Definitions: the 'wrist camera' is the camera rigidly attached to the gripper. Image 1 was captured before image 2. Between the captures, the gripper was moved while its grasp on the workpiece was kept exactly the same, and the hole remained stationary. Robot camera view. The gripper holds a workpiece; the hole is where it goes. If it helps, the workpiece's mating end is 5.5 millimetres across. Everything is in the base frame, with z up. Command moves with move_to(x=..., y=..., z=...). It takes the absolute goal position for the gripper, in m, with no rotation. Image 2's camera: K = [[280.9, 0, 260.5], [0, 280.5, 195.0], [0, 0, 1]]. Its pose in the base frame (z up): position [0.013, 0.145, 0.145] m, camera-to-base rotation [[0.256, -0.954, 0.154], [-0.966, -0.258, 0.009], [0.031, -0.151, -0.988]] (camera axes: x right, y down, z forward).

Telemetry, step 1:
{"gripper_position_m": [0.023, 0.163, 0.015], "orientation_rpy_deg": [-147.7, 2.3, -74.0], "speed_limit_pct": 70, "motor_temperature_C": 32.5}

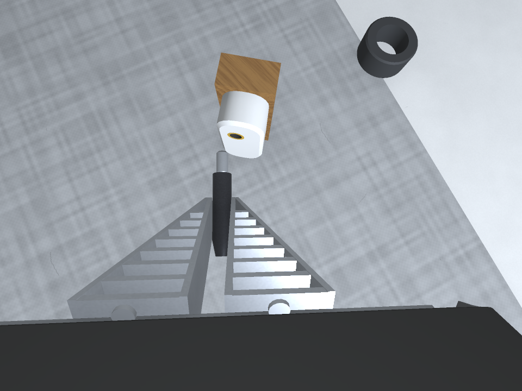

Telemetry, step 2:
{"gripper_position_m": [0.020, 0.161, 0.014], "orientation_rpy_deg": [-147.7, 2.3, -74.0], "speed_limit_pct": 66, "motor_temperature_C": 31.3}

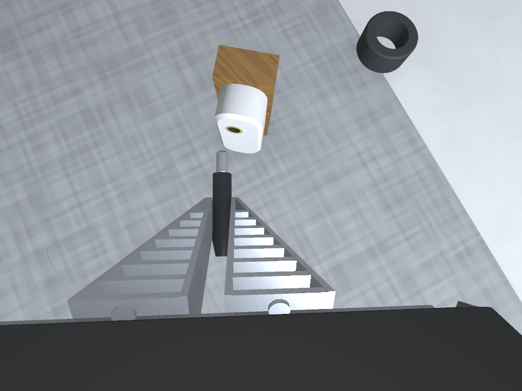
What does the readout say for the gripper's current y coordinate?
0.161

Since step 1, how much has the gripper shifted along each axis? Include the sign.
[-0.003, -0.002, -0.001]

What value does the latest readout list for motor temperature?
31.3 C

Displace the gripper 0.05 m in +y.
move_to(x=0.020, y=0.211, z=0.014)
